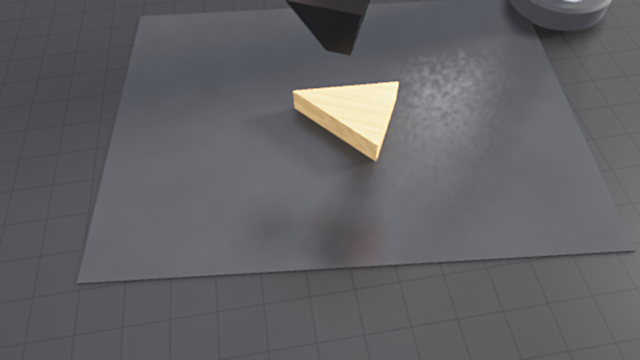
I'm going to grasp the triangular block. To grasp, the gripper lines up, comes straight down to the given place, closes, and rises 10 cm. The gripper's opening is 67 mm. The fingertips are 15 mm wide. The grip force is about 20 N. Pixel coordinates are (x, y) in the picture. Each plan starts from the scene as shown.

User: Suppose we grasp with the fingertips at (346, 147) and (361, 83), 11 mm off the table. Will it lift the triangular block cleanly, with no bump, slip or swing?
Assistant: Yes

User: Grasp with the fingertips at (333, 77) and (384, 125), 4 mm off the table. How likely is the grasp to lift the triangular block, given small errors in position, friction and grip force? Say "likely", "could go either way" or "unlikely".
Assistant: unlikely

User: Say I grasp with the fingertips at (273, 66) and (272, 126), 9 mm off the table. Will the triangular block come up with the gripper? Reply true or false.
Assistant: false

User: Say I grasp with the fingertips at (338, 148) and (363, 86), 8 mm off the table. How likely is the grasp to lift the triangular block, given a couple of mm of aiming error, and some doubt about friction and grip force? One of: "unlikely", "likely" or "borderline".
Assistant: likely
